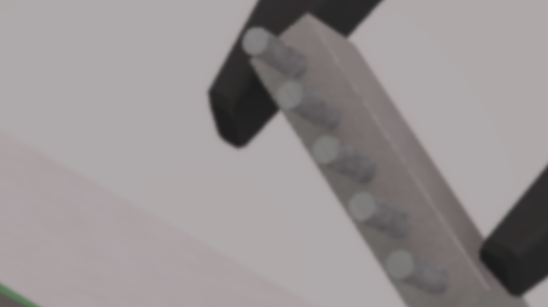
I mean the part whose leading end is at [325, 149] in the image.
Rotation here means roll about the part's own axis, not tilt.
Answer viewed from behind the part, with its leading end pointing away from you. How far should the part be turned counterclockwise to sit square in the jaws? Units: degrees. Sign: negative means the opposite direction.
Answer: -26
